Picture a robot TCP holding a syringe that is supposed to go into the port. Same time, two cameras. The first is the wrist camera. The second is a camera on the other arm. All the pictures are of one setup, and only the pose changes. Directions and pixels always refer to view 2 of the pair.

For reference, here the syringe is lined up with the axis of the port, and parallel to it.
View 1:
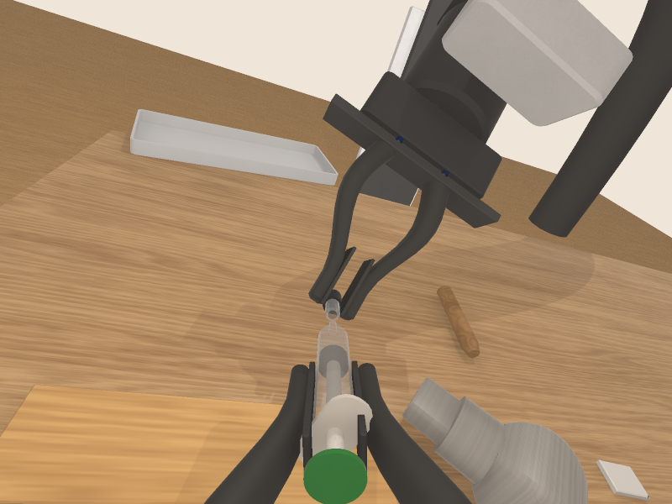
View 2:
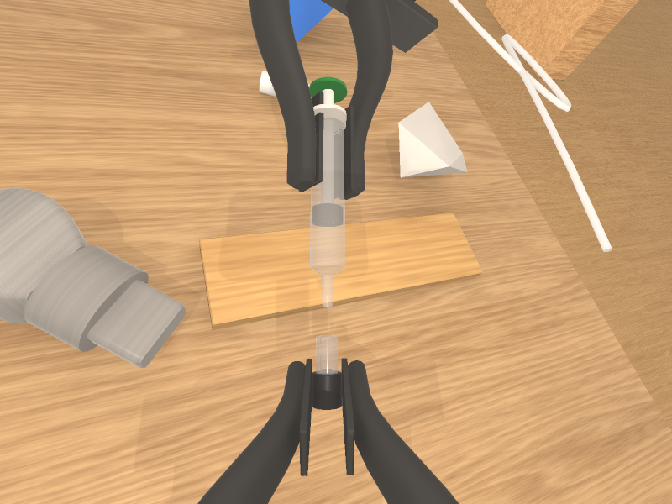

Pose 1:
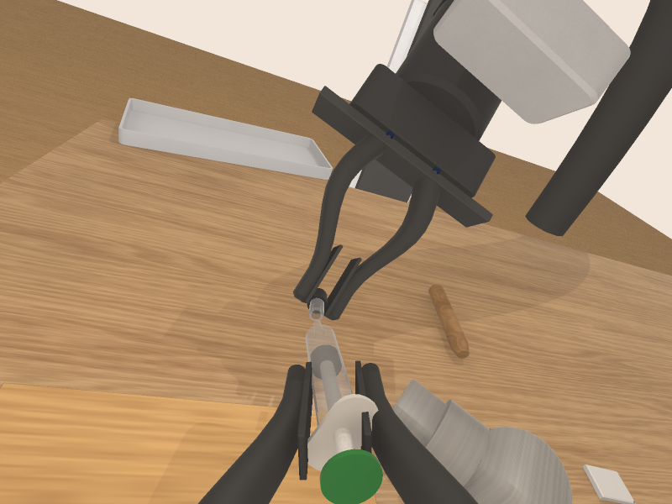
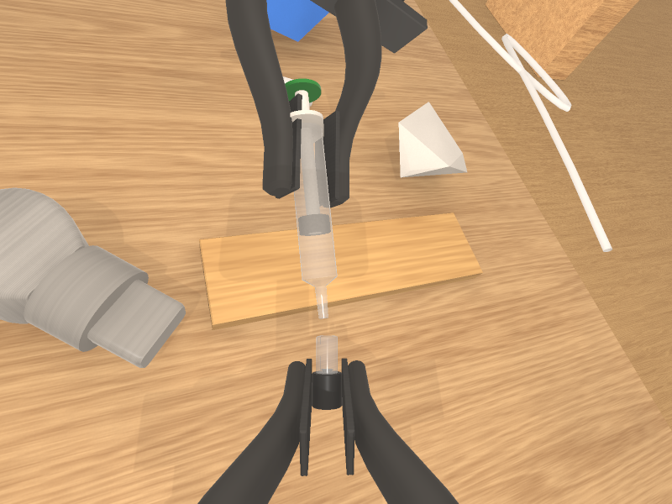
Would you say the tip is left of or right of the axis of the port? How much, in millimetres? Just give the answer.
left, 1.3 mm
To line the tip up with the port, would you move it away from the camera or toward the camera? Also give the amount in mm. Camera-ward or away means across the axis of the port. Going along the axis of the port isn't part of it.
toward, 0.8 mm
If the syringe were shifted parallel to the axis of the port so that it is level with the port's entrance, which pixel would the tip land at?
(323, 335)

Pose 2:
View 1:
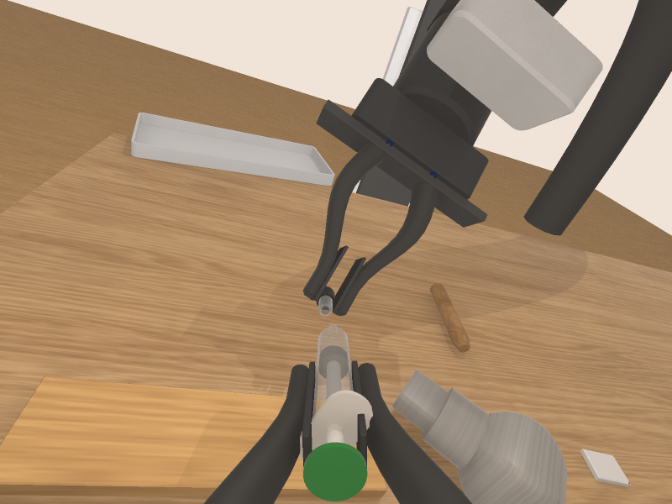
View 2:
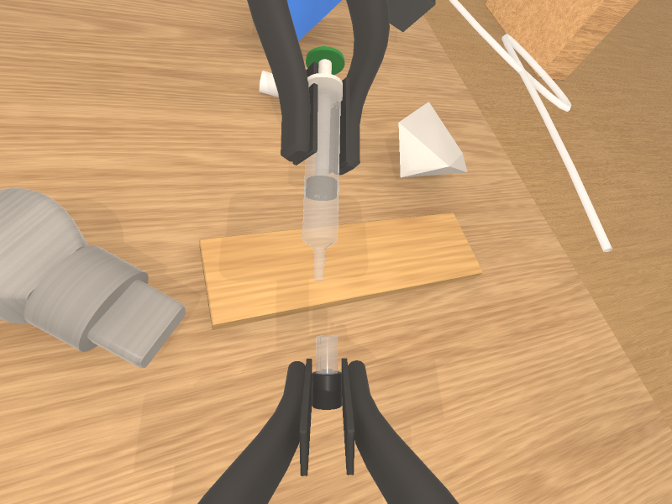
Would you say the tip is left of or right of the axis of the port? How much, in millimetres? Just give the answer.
left, 3.2 mm
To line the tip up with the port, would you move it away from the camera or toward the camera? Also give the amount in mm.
away, 2.3 mm
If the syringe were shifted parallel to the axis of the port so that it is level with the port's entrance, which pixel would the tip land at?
(318, 336)
